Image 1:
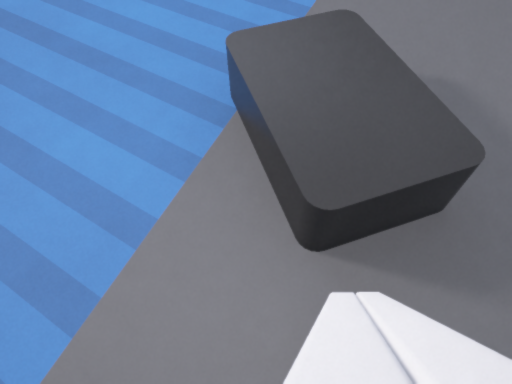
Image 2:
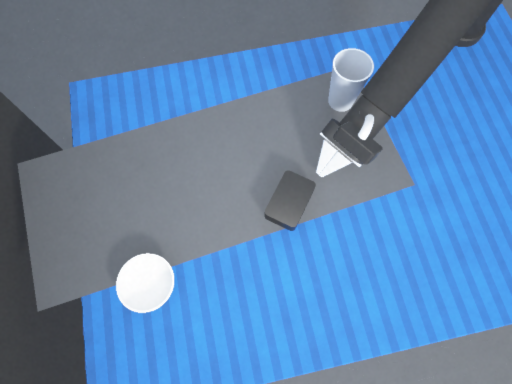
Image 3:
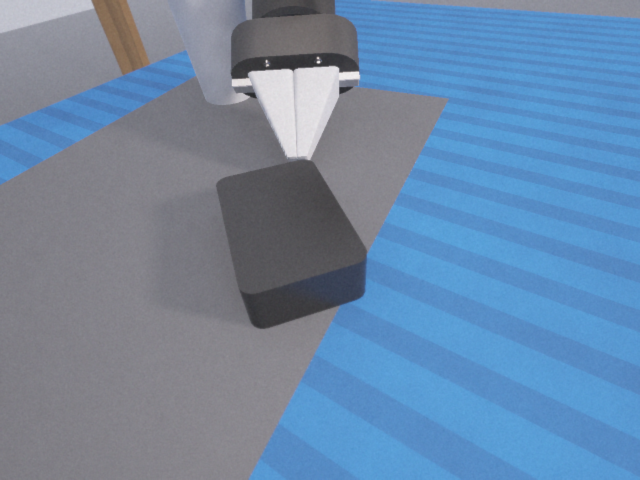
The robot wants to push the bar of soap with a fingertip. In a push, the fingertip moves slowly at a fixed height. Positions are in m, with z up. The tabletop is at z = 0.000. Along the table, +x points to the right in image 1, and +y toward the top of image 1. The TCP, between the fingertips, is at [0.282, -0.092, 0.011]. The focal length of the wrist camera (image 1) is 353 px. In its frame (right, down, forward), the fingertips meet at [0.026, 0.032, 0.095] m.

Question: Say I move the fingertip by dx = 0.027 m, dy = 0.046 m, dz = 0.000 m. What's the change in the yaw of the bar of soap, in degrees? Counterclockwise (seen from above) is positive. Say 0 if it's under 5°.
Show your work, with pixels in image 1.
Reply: The push goes from [352, 312] to [410, 174].
In image 1, it goes mostly up.
The center of mass is at [331, 115].
The push's line passes right of the center of mass.
Pushing up, right of the center of mass, turns it counterclockwise.
Answer: 16
